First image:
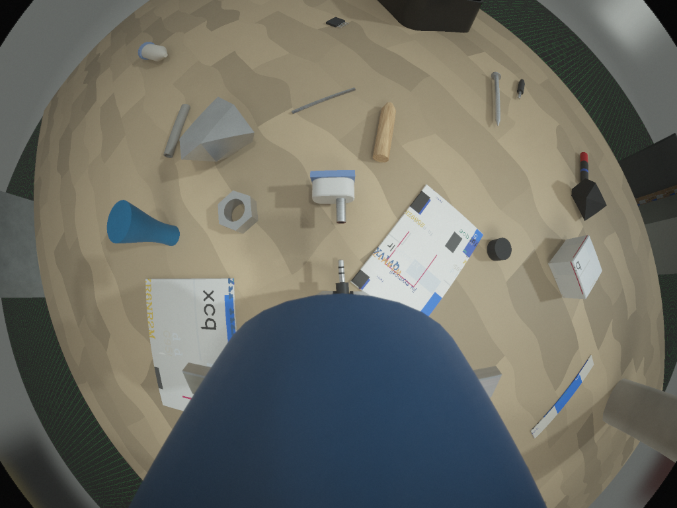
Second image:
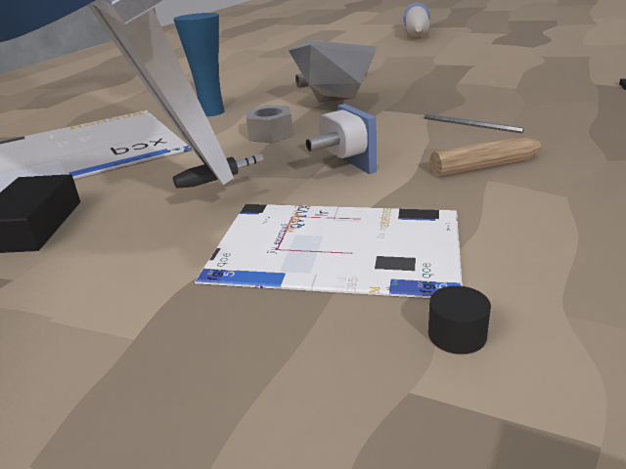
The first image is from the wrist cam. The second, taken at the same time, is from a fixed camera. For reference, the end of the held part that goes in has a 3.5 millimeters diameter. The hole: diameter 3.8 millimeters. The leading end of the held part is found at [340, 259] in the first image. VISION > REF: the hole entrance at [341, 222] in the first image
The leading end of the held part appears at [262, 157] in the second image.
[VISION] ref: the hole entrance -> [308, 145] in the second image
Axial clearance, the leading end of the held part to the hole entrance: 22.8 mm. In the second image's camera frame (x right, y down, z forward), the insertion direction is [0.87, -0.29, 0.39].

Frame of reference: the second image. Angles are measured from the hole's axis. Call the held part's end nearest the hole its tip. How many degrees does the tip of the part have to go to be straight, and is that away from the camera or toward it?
3°, toward the camera
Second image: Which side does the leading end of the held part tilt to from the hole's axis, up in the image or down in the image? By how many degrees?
1 deg up
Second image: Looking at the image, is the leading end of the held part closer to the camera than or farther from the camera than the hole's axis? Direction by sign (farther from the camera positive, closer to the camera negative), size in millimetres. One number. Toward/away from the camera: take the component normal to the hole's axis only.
0.8
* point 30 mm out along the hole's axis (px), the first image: [341, 271]
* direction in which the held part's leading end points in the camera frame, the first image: [-0.06, -0.99, 0.09]
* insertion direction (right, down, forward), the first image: [-0.01, -1.00, 0.09]
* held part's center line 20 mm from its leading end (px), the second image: [221, 169]
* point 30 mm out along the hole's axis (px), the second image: [248, 160]
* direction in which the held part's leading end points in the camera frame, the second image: [0.85, -0.32, 0.42]
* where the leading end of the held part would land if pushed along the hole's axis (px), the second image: [308, 145]
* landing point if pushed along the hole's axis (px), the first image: [340, 222]
